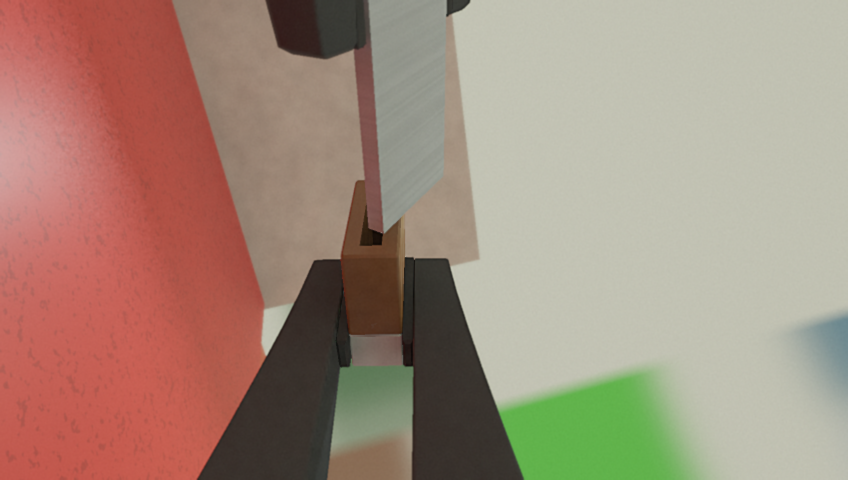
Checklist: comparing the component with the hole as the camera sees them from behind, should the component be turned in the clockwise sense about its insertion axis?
No
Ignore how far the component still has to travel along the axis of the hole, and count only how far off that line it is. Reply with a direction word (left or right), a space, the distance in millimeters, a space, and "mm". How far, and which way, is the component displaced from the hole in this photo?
right 5.8 mm
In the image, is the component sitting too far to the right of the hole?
Yes
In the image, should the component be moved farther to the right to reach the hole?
No
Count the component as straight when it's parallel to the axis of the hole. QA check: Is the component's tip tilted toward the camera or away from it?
The tip is tilted 5° away from the camera.
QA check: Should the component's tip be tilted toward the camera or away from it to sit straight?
The tip should be tilted 5° toward the camera.
